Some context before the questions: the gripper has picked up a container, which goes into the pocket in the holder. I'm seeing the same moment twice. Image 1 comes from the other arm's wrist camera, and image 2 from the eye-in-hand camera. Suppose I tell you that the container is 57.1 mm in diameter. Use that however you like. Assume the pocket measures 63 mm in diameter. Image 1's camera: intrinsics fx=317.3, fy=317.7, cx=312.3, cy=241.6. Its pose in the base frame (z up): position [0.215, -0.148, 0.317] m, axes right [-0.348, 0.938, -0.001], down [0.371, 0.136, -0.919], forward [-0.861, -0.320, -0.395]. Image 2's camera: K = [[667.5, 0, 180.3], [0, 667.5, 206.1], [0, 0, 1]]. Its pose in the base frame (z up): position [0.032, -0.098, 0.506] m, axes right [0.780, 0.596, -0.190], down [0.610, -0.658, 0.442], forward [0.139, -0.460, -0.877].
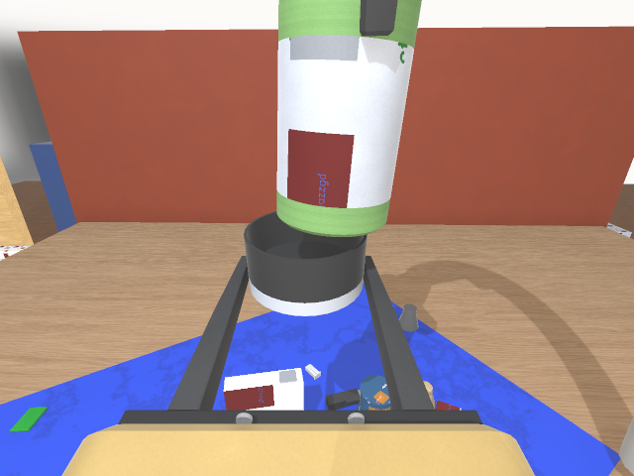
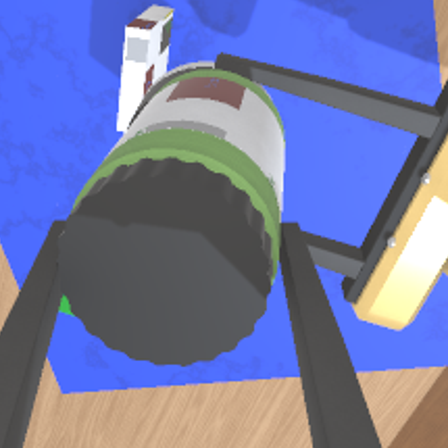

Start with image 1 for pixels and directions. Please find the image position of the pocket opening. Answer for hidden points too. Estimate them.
(305, 229)
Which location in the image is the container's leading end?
(331, 217)
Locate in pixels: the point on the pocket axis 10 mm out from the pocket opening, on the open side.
(305, 212)
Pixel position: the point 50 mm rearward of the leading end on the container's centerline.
(339, 115)
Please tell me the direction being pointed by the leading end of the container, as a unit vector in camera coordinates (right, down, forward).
[-0.05, 0.91, 0.41]
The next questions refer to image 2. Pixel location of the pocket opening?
(200, 161)
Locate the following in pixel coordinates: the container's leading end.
(211, 140)
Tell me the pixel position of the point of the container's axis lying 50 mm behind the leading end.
(193, 188)
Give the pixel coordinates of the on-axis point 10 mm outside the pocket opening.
(197, 171)
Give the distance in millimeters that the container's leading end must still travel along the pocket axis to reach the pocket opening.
8 mm
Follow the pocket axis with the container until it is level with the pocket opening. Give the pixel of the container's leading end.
(213, 133)
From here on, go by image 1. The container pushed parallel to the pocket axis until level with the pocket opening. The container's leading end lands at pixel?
(330, 230)
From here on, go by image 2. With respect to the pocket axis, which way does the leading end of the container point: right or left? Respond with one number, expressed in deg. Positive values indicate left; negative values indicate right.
-3
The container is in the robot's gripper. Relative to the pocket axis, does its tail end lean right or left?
Left
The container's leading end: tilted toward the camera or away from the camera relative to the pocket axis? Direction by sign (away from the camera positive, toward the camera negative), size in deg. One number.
+3
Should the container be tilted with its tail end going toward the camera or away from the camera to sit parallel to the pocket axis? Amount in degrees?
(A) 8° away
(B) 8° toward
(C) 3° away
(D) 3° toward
C
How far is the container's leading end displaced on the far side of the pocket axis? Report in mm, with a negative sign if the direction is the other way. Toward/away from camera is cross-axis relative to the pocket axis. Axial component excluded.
-13
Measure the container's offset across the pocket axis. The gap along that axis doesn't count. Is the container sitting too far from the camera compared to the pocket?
No
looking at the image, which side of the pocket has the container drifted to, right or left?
right
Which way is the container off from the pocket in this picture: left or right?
right
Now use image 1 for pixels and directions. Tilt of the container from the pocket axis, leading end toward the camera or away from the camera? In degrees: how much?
Toward, 3°
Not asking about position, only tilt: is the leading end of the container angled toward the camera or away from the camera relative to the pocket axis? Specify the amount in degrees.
Toward, 3°
